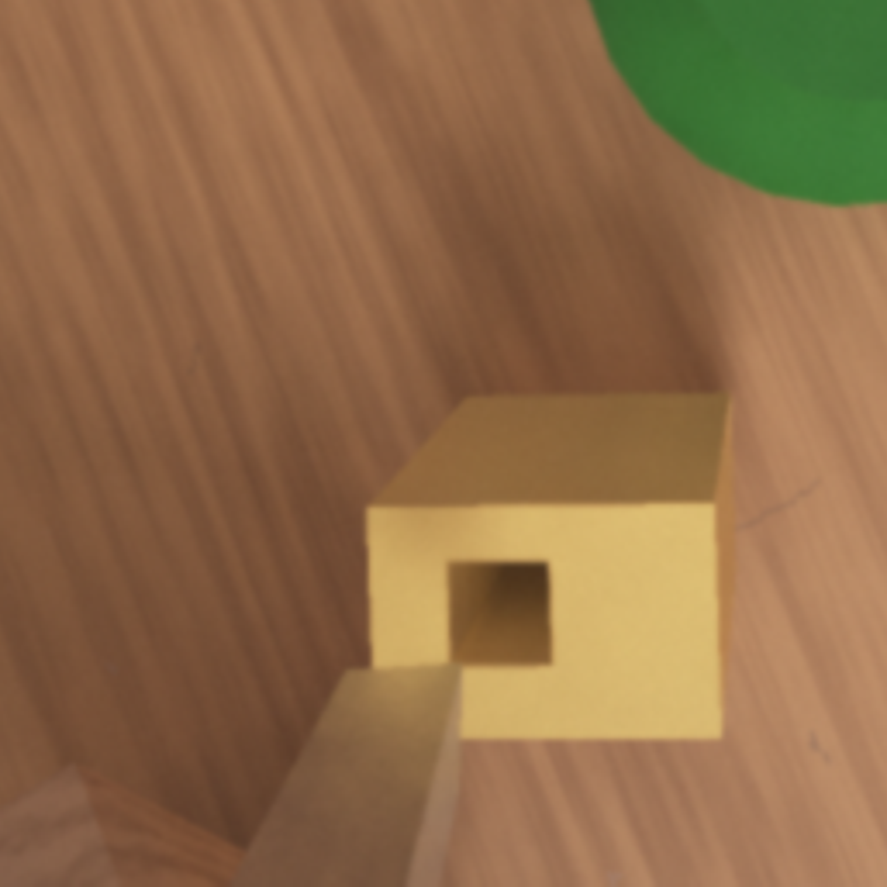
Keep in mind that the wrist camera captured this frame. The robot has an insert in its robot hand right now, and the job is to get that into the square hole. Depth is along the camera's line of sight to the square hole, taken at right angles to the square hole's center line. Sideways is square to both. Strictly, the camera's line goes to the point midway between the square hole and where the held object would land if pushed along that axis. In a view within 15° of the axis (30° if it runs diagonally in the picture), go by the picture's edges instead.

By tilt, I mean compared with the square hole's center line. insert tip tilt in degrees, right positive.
-4.6

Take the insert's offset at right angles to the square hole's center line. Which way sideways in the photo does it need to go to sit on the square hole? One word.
right

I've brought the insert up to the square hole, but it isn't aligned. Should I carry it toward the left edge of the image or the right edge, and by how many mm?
The right edge, 3.4 mm

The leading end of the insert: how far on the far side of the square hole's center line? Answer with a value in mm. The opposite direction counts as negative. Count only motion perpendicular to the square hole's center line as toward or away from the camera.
5.2

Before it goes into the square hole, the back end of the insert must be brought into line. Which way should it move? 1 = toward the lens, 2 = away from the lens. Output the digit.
2

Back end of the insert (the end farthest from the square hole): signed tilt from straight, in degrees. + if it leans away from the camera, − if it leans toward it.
-16.1°

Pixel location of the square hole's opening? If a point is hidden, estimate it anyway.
(499,613)

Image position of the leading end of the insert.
(402,728)

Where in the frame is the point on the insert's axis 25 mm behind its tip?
(356,860)

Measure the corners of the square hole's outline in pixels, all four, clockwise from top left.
(446,562), (548,561), (552,665), (449,665)

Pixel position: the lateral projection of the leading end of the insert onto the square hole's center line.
(455,700)
